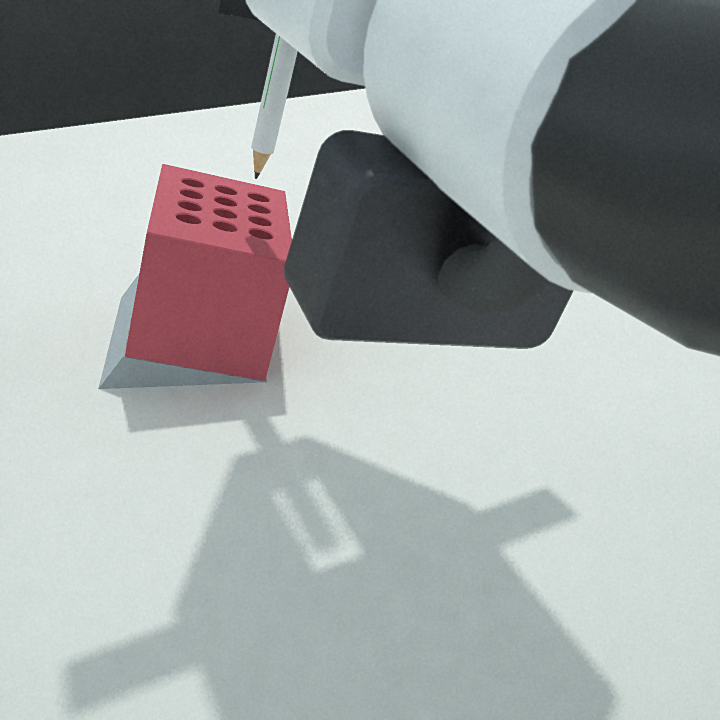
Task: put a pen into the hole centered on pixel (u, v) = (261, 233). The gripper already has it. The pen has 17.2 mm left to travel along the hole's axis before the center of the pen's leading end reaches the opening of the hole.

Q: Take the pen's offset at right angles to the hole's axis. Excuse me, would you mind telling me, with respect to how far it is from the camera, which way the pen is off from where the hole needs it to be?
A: Too far from the camera

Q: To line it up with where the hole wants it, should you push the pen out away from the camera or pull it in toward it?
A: Pull in
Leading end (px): (255, 178)
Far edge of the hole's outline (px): (261, 229)
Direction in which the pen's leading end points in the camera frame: [-0.26, 0.85, 0.45]
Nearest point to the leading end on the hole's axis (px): (272, 187)
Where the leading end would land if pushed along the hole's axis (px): (245, 224)
